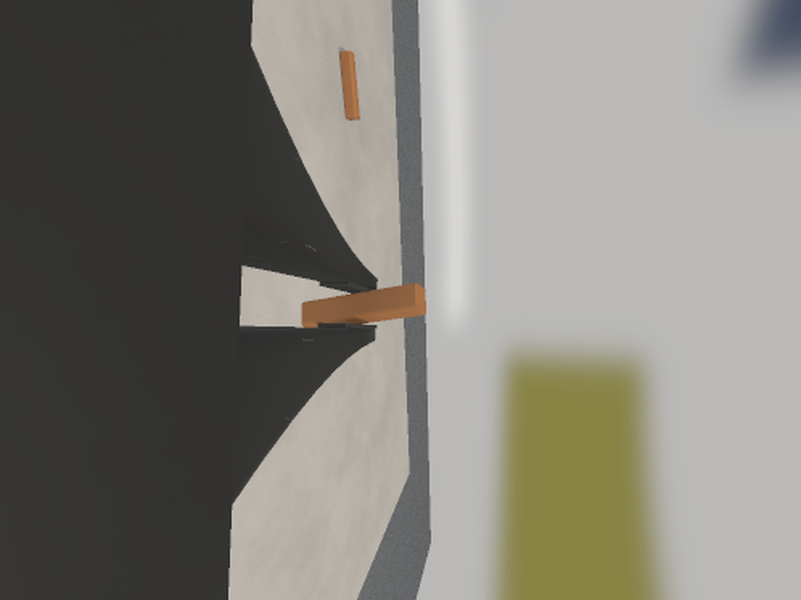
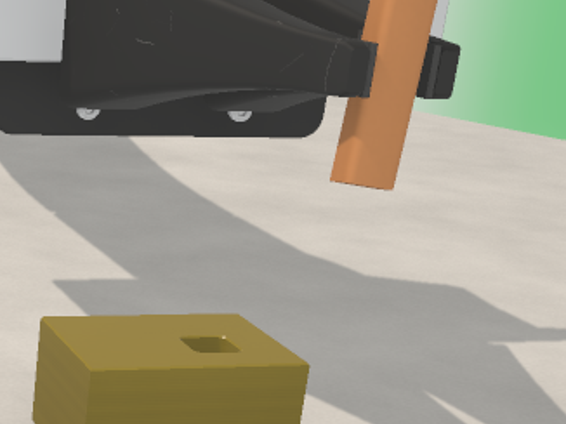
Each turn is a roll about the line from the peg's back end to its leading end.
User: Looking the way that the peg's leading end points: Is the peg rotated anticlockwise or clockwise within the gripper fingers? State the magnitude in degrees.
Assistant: clockwise, 10 degrees
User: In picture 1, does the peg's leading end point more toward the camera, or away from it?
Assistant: away
